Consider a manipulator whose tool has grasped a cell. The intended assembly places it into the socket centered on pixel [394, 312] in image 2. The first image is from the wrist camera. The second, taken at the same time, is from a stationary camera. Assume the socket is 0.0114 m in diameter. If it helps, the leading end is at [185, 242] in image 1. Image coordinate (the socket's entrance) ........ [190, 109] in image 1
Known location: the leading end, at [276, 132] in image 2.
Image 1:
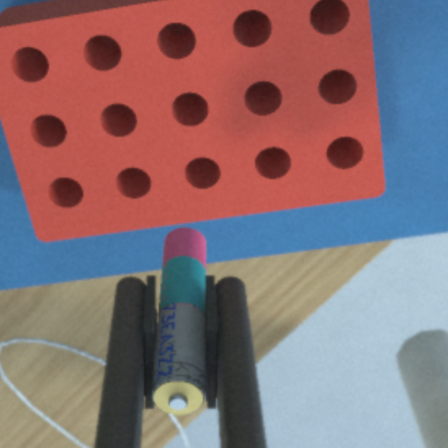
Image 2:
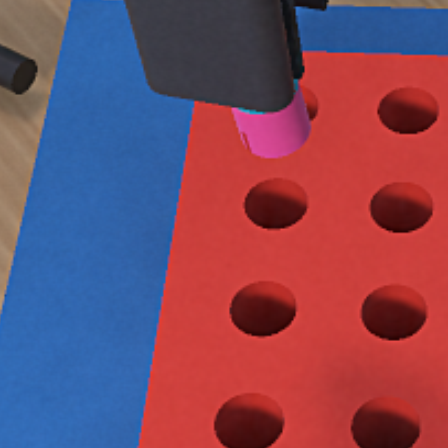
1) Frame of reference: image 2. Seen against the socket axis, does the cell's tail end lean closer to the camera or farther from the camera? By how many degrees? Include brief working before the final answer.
Leading end at [276, 132]
10 mm back along its center line: [263, 89]
If it were straight, that would be at [270, 89]
The difference has a component of 1.6 px farther from the camera
At about 5.24 px/mm, that's 1.6 / 5.24 = 0.3 mm
Its tail end leans asin(0.3 / 10) = 2° that way, so its leading end points closer to the camera
=> farther, 2°

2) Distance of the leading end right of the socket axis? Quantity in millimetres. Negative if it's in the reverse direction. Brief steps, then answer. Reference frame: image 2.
Leading end at [276, 132], socket at [394, 312]
Gap along the axis ≈ 45.1 mm
Pushed straight in, it lands at [301, 295]
Its miss has a component of 90.5 px left
Scale that way ≈ 5.87 px/mm
Offset = 90.5 / 5.87 = 15.4 mm
=> -15.4

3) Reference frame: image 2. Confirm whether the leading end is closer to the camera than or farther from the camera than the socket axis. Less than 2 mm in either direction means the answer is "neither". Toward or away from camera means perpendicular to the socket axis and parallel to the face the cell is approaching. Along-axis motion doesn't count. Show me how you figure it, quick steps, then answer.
Image 2: leading end at [276, 132], socket at [394, 312]
Image 1: leading end at [185, 242], socket at [190, 109]
Let g be the gap along the axis, d the offset away from image 2's camera, and s the offset to the right in image 2
s ≈ -15.4 mm
In image 2 it looks 28.3 mm out along the axis: 0.54 g + 0.84 d + 0.04 s = 28.3
In image 1 it looks 1.1 mm across the axis (right is positive): -0.92 d - 0.4 s = 1.1
Solving: g = 45.0 mm, d = 5.5 mm
=> farther

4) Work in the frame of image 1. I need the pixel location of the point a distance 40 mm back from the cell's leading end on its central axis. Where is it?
[179, 380]

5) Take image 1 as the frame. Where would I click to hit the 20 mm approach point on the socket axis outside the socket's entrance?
[188, 139]

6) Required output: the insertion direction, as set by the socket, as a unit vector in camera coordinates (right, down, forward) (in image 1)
[0.03, -0.35, 0.94]

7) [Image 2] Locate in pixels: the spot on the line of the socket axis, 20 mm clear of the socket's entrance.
[389, 245]

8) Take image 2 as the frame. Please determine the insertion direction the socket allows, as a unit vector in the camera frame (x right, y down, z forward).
[-0.03, 0.56, 0.82]

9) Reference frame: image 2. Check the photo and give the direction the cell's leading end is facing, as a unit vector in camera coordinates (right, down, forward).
[0.07, 0.58, 0.81]

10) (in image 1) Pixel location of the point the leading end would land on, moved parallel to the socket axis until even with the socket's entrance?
[190, 157]

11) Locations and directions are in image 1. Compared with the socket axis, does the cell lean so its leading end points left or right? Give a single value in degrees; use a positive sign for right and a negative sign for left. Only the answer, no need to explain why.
-1

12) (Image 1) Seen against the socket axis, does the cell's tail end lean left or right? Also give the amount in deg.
right, 1°
